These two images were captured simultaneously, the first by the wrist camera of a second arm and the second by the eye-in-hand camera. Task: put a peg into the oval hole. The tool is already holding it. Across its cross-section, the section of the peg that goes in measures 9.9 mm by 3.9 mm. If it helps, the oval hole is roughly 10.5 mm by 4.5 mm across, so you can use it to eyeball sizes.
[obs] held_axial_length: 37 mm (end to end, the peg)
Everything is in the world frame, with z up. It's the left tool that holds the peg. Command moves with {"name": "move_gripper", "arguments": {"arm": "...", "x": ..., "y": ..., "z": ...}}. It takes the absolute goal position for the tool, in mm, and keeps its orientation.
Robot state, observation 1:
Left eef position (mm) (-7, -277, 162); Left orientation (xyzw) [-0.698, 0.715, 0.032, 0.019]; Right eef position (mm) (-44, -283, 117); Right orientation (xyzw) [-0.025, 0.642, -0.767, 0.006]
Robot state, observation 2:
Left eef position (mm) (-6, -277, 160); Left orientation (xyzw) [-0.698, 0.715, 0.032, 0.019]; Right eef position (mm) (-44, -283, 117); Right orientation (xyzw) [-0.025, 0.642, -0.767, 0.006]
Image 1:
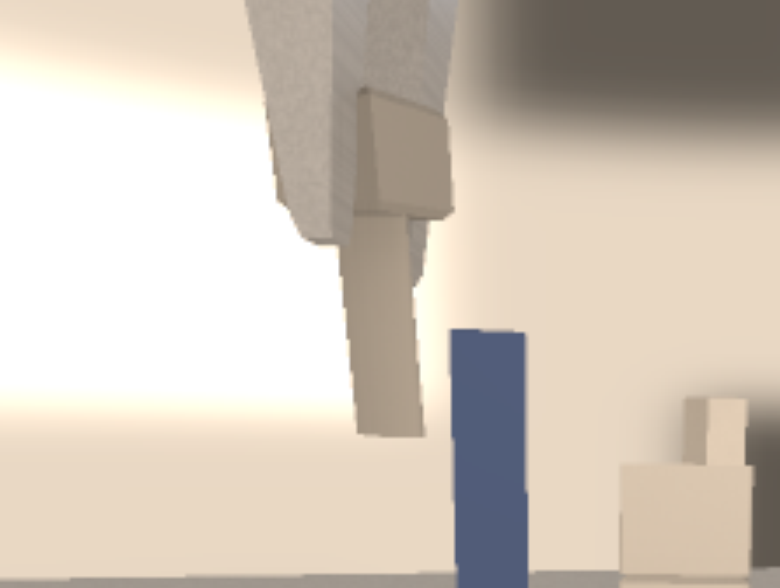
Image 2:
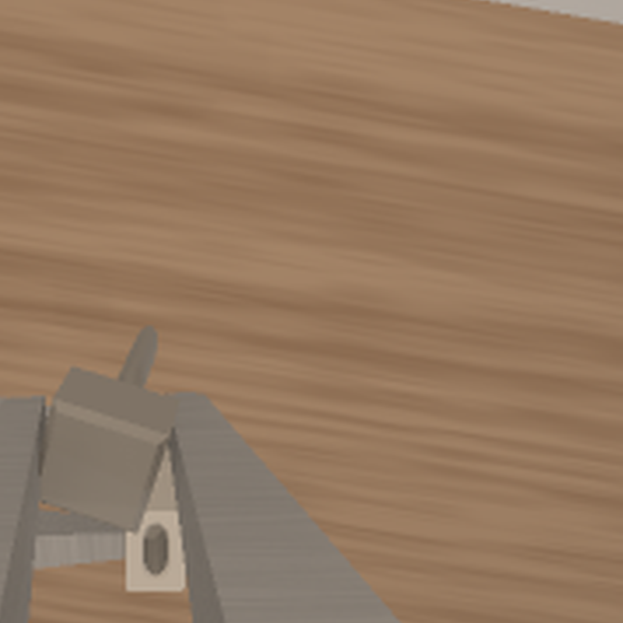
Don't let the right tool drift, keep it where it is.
{"name": "move_gripper", "arguments": {"arm": "right", "x": -44, "y": -283, "z": 117}}
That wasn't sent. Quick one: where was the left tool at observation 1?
(-7, -277, 162)
